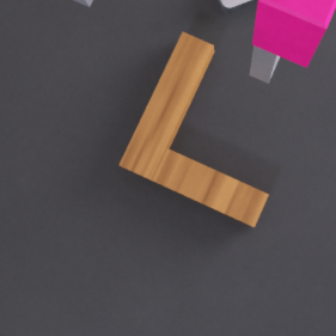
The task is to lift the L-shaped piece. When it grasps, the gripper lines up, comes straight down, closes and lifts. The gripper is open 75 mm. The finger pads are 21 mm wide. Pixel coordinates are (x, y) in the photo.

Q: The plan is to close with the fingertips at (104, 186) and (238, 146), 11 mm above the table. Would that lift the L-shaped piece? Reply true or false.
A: true
